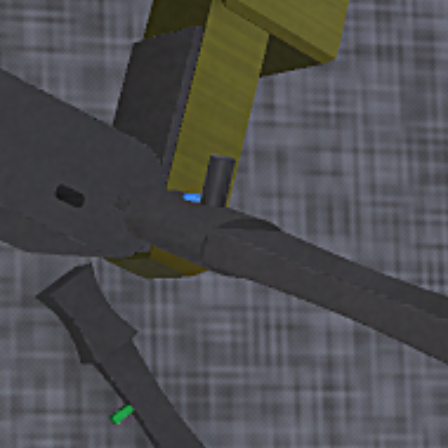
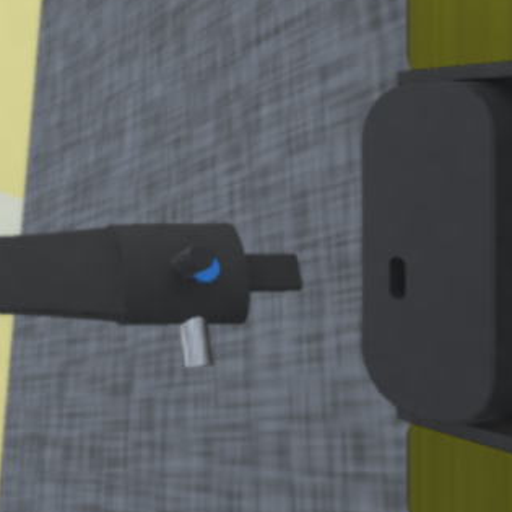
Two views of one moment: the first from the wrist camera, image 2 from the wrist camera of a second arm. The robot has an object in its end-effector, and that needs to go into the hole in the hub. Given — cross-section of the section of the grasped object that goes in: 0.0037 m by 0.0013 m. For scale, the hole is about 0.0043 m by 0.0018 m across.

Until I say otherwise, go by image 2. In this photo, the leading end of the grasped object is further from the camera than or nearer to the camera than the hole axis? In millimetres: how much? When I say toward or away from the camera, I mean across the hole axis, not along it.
Further, 1 mm
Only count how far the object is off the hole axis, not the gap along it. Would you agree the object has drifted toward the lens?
No
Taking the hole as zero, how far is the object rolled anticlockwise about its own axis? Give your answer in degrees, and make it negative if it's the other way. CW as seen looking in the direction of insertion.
19
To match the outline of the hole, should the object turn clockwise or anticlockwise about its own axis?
Clockwise
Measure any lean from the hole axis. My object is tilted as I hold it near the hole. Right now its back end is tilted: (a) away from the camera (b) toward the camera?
a
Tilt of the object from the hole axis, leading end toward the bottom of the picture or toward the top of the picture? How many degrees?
Down, 2 degrees
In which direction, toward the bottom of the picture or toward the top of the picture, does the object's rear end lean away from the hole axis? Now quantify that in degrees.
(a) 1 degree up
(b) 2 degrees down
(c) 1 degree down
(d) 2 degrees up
d
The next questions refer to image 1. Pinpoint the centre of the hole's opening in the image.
(70, 196)
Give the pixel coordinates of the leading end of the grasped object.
(128, 203)
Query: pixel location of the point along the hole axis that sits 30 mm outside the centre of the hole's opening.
(278, 195)
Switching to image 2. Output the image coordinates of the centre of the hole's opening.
(397, 278)
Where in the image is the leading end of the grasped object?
(296, 272)
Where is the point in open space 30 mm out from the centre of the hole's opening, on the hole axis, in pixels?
(134, 288)
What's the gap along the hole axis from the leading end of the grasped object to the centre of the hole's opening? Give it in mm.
11 mm
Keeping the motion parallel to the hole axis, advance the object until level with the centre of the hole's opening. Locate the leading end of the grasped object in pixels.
(387, 268)
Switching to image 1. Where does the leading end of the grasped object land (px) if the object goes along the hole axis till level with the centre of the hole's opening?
(61, 202)
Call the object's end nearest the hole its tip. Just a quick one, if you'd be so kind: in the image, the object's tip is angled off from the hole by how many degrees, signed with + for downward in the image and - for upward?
-14°
